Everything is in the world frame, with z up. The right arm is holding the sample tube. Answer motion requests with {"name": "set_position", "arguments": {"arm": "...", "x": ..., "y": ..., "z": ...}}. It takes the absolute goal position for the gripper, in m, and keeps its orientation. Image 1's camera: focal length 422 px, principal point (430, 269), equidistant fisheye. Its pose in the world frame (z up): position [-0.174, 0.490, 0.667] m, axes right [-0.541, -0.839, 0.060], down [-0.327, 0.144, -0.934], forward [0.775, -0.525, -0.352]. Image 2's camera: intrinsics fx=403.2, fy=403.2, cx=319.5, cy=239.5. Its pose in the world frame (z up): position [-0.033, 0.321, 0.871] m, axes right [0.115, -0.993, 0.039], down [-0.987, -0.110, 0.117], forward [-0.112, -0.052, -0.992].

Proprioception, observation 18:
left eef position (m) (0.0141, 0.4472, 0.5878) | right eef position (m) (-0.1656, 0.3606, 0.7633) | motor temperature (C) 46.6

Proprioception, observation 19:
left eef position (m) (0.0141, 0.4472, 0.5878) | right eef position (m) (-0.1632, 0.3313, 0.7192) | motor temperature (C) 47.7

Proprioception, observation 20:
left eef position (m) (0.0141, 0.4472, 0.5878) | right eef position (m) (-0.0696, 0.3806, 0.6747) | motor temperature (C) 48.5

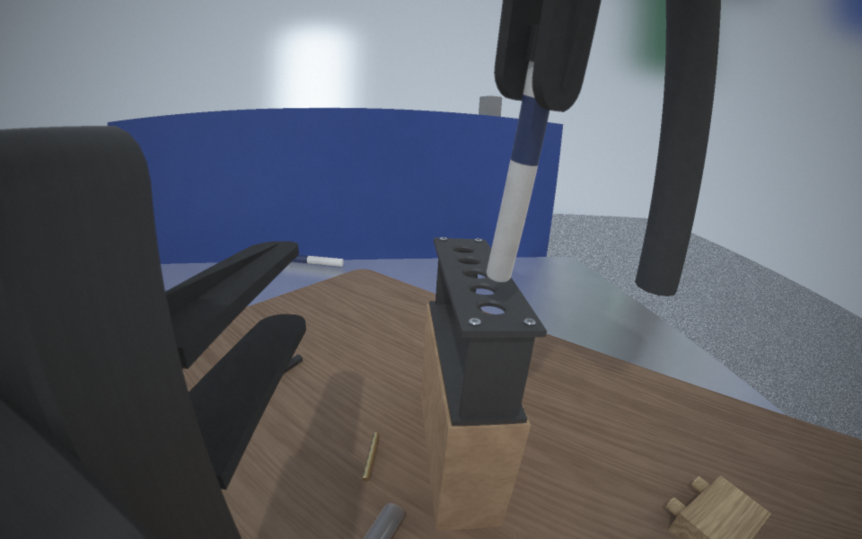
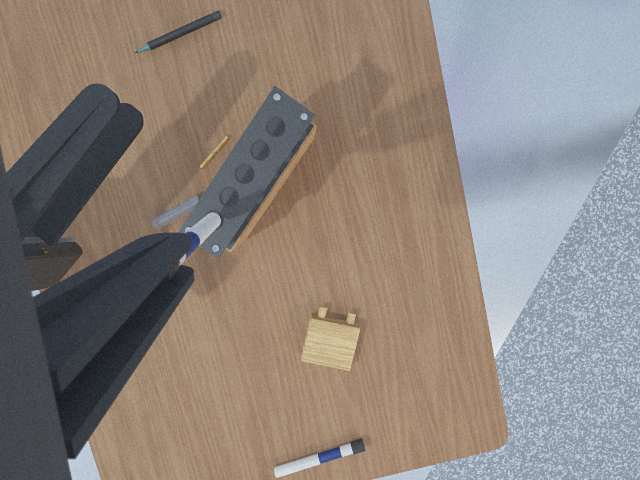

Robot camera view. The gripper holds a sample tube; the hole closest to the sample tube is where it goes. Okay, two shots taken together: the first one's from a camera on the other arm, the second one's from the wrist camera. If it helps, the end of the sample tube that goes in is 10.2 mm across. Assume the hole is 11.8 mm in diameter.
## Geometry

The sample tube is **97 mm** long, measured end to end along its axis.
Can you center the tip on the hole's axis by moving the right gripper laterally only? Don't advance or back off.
{"name": "set_position", "arguments": {"arm": "right", "x": -0.0708, "y": 0.3831, "z": 0.6747}}
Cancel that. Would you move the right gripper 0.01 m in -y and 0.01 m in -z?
{"name": "set_position", "arguments": {"arm": "right", "x": -0.0696, "y": 0.3706, "z": 0.6647}}
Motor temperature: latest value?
48.5 C
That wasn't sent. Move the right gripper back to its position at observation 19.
{"name": "set_position", "arguments": {"arm": "right", "x": -0.1632, "y": 0.3313, "z": 0.7192}}
